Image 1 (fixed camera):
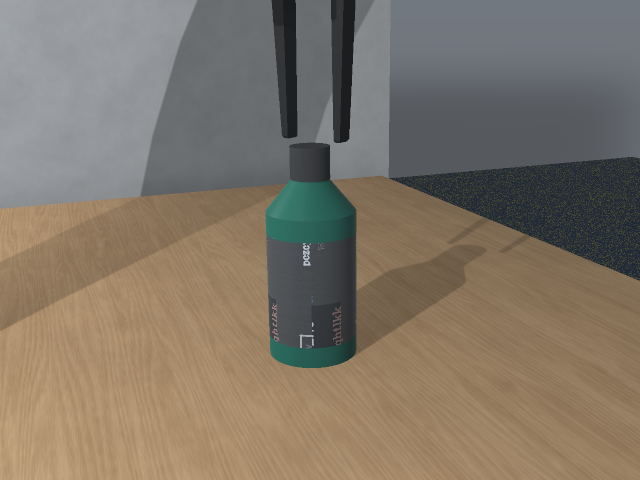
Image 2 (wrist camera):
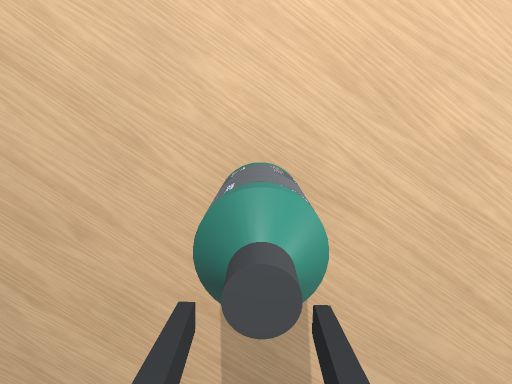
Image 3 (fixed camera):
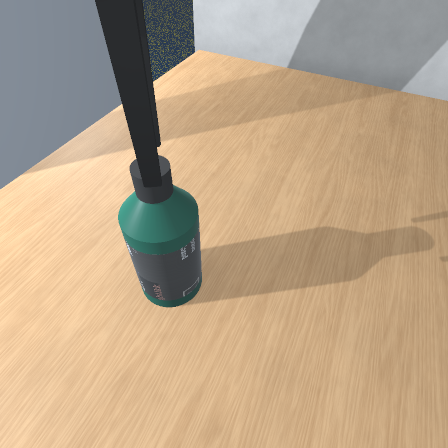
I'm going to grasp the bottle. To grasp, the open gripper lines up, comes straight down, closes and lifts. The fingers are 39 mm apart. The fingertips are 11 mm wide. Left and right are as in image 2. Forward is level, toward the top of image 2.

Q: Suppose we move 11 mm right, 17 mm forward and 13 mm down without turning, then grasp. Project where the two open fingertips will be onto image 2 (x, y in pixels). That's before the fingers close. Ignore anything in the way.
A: (231, 253) and (339, 256)

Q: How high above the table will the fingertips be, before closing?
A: 143 mm

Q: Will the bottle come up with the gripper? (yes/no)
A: no

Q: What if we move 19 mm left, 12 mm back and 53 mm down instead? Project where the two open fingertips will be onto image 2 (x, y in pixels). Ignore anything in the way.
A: (176, 279) and (256, 281)

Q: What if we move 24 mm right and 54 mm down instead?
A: (264, 255) and (344, 257)

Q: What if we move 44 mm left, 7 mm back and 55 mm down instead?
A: (126, 268) and (206, 270)

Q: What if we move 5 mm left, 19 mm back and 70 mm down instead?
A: (210, 277) and (282, 279)

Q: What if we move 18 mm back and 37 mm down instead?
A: (211, 307) and (298, 310)

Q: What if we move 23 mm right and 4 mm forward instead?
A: (265, 303) and (383, 306)
